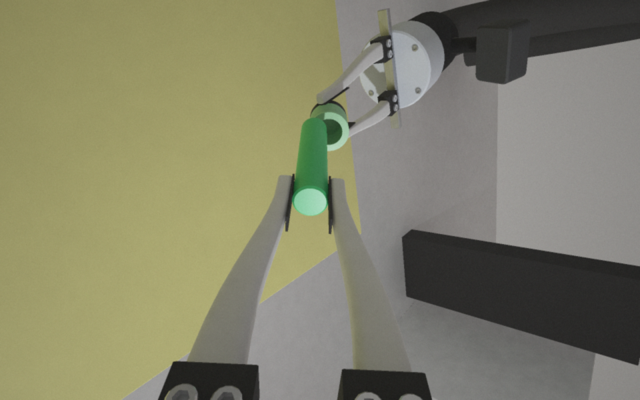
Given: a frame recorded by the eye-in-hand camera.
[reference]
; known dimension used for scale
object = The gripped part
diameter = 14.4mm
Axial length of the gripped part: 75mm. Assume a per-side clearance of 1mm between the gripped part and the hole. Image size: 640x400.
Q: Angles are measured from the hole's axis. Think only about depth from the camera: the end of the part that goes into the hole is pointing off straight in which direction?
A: Toward the camera
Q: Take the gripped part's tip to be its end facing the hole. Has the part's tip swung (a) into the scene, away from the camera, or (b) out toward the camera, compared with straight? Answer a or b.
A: b
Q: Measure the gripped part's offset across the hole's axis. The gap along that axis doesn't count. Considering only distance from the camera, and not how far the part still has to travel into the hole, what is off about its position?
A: It is too close to the camera
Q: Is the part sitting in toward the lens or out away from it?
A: in
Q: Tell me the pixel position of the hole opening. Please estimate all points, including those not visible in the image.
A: (328, 132)
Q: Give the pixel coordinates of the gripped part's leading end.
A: (314, 129)
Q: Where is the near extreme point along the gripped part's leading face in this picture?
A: (314, 118)
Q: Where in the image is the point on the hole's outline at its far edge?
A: (328, 144)
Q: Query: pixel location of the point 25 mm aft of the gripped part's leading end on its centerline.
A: (313, 148)
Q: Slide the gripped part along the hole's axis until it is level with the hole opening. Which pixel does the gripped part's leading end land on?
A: (314, 124)
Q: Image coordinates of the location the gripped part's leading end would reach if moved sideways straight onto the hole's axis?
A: (329, 137)
